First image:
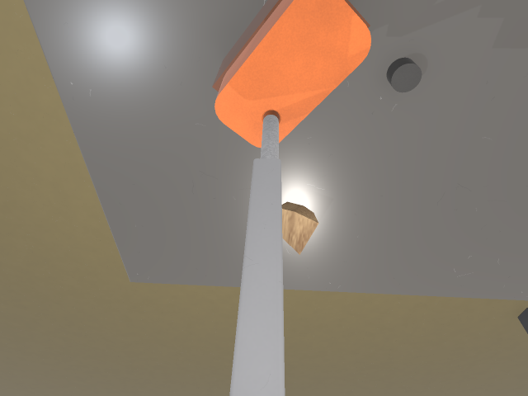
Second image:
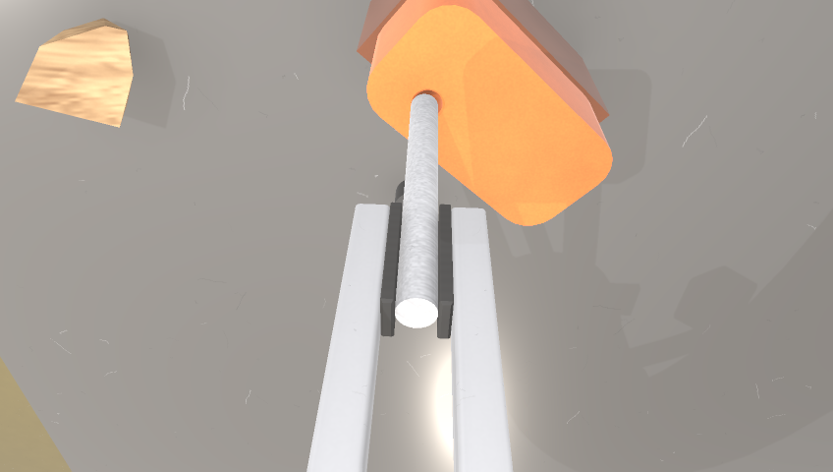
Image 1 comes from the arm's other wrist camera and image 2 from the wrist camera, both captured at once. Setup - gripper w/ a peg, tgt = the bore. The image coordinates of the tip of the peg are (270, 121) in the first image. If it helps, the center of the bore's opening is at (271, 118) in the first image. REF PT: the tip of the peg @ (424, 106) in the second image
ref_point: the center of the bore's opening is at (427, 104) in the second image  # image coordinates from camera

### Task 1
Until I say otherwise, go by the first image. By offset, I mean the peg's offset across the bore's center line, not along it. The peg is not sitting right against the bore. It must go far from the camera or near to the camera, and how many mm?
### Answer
Near to the camera, by 1 mm.
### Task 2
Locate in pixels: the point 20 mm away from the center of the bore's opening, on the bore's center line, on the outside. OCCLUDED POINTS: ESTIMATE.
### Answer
(270, 138)
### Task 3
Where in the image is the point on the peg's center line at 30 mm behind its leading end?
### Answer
(269, 154)
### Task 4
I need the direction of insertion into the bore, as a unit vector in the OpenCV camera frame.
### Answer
[0.03, -0.64, 0.77]
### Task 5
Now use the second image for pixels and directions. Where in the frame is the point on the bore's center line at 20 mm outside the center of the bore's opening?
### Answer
(426, 140)
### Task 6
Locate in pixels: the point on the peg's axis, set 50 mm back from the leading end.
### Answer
(420, 213)
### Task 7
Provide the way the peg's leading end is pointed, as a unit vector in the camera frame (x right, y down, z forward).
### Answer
[0.03, -0.64, 0.77]
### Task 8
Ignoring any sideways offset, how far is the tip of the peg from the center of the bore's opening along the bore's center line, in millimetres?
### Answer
2 mm
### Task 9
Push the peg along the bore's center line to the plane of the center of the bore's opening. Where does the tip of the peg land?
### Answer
(424, 103)
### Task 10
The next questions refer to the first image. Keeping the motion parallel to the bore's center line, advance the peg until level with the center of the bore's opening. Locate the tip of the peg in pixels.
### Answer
(270, 120)
